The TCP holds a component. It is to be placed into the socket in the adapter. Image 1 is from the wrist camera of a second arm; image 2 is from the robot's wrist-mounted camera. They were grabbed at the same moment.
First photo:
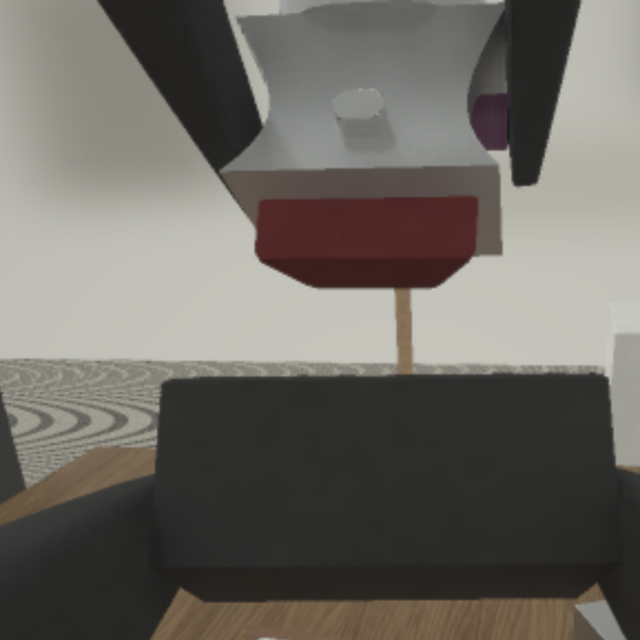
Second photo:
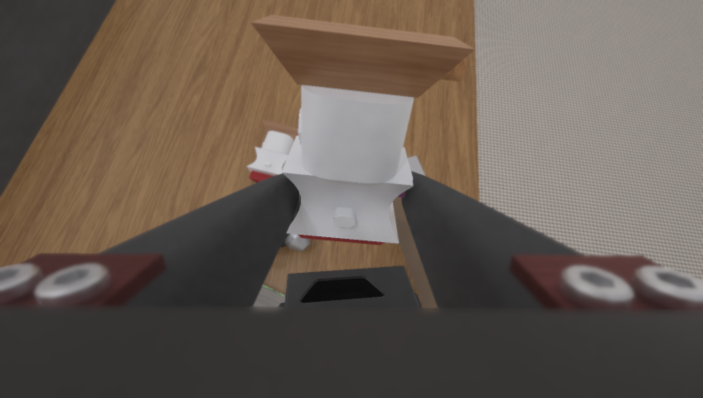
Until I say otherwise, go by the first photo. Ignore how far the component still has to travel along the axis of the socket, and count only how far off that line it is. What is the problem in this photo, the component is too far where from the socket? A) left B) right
B
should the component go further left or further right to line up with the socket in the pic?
further left
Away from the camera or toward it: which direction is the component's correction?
Toward the camera.
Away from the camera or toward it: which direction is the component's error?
Away from the camera.
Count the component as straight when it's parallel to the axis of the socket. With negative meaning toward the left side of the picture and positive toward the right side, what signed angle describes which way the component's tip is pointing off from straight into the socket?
-4°
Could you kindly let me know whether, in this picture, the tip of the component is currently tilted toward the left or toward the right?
The tip is tilted toward the left.
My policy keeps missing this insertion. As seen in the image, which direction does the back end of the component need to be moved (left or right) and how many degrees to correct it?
Left, 4 degrees
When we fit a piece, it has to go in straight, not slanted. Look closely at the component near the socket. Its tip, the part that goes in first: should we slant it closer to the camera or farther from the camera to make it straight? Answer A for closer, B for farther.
A
